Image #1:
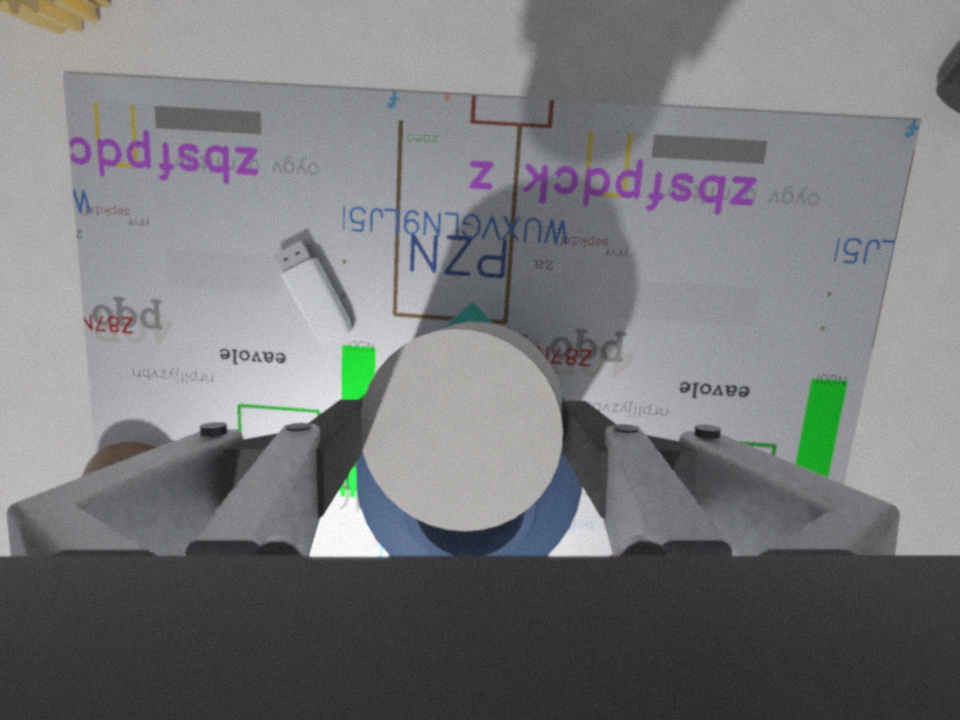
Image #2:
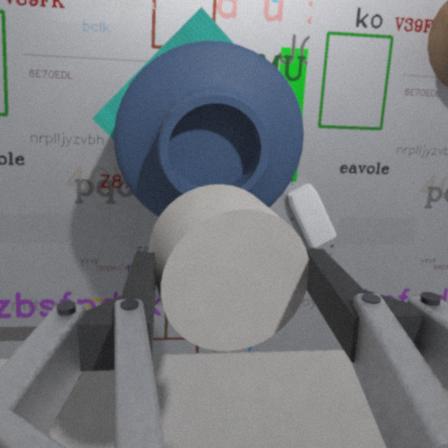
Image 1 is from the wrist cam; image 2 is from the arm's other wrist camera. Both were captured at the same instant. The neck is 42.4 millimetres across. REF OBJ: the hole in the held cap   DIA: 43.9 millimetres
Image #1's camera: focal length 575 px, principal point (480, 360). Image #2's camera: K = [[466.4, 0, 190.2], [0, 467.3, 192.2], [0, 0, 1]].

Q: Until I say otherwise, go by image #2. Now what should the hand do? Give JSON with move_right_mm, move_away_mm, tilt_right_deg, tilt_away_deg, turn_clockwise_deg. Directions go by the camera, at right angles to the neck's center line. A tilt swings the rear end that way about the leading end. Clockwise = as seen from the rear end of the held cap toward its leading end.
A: {"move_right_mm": 12.0, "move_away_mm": -31.5, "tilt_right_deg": -9, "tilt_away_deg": -4, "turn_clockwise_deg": 0}

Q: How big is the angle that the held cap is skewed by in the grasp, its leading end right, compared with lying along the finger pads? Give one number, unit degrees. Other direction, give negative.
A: -10

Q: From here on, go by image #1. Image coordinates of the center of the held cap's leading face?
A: (476, 407)

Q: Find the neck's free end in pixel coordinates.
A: (470, 504)

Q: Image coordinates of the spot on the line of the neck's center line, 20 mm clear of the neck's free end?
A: (471, 532)

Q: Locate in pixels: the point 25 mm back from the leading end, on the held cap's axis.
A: (460, 428)

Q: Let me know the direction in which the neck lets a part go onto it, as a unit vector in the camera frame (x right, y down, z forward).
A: [-0.03, -0.14, 0.99]

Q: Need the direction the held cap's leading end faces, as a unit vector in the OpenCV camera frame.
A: [0.14, -0.12, 0.98]

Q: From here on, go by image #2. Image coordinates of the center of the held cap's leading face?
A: (213, 247)

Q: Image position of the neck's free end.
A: (214, 150)

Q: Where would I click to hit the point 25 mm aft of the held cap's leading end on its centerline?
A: (234, 278)

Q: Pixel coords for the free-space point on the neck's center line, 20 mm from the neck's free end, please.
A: (220, 161)

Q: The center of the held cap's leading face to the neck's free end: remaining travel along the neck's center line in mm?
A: 12.1 mm

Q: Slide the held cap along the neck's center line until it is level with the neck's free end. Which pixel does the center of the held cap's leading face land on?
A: (210, 235)

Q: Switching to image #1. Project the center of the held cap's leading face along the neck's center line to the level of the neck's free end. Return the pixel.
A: (475, 398)
